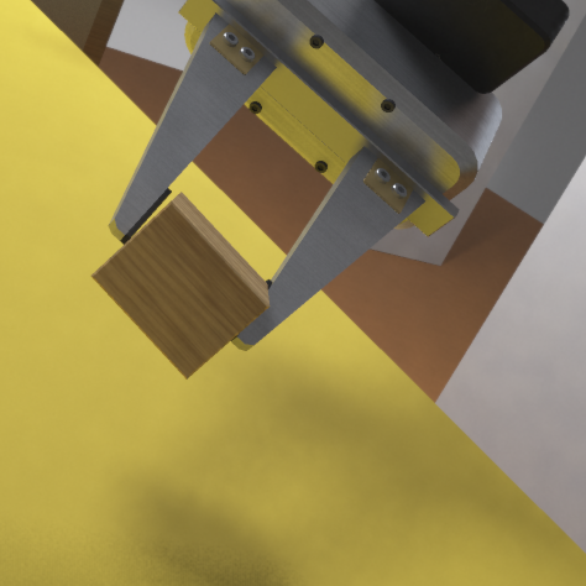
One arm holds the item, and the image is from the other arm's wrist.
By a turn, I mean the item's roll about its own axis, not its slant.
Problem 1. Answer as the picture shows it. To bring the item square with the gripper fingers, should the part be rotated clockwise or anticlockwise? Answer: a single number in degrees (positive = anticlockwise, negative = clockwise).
5
